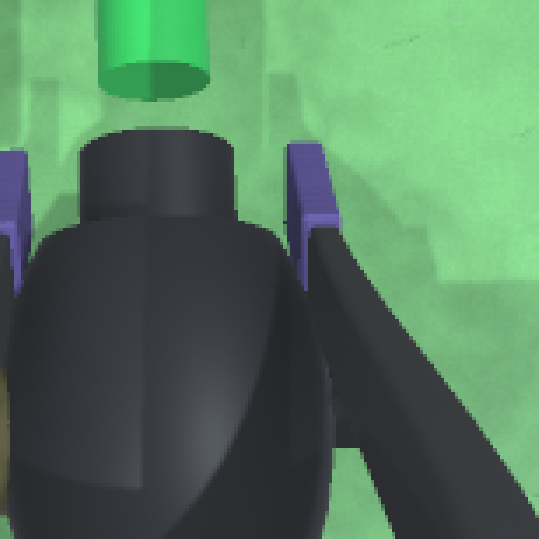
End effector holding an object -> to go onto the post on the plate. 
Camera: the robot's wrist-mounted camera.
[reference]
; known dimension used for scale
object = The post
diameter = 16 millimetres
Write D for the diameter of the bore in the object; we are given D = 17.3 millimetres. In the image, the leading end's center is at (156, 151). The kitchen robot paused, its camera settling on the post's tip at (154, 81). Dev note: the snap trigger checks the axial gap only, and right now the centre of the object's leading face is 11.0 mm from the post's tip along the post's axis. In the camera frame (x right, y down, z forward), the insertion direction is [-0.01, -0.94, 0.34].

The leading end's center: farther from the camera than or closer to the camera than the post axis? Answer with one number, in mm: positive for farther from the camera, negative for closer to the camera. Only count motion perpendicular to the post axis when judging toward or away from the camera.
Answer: -1.8
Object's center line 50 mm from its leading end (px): (167, 532)
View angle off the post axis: 69.2°
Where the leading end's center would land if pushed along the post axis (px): (154, 76)
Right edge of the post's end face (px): (210, 79)
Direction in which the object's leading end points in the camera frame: [-0.01, -0.94, 0.34]
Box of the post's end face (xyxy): [97, 60, 210, 100]

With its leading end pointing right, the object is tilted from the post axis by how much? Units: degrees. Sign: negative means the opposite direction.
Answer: 0.0
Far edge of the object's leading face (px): (157, 173)
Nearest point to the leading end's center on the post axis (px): (156, 155)
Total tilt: 0.1°
